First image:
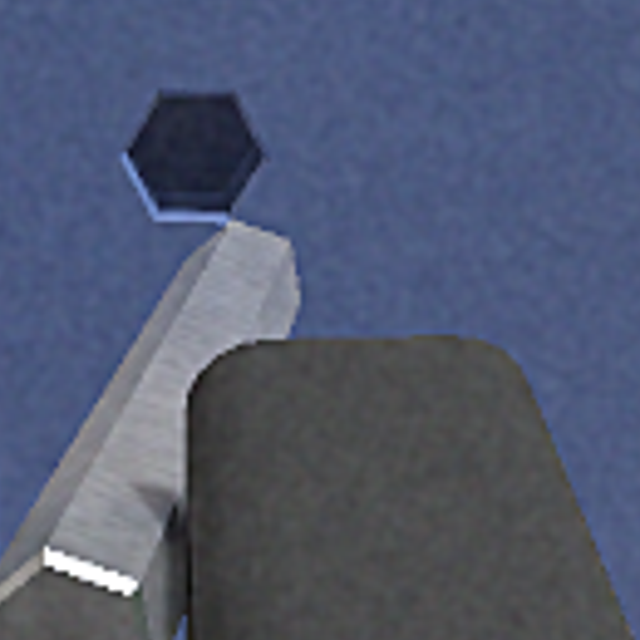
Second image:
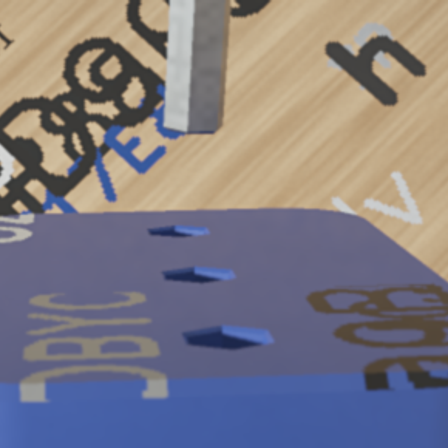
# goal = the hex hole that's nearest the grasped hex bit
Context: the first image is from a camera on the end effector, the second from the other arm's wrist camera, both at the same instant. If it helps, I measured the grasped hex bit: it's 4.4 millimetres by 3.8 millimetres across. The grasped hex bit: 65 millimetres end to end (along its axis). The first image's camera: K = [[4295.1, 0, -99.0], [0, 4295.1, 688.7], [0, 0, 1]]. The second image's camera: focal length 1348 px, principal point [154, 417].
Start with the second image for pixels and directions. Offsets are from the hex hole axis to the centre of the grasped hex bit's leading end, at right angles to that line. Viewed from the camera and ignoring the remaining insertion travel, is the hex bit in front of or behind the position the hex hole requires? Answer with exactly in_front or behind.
behind

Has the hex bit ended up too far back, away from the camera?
Yes

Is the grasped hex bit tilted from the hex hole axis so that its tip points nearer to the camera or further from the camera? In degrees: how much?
Further, 6 degrees

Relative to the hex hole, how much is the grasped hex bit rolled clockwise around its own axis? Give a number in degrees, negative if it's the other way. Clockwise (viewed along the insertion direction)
17

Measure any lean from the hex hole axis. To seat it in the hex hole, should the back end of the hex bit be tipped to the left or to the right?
left

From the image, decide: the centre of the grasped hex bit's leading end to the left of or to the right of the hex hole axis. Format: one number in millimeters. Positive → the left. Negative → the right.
0
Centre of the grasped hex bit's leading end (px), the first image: [243, 278]
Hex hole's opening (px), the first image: [195, 156]
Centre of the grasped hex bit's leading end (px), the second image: [193, 129]
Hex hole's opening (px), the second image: [198, 274]
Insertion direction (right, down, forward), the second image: [0.02, 0.95, 0.30]
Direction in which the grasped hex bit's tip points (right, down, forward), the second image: [-0.05, 0.91, 0.40]
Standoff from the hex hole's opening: 10 mm
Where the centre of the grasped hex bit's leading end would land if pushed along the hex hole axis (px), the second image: [194, 265]
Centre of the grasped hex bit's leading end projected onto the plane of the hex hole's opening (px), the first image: [233, 229]

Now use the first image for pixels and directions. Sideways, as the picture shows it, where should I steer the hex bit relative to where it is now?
Further left
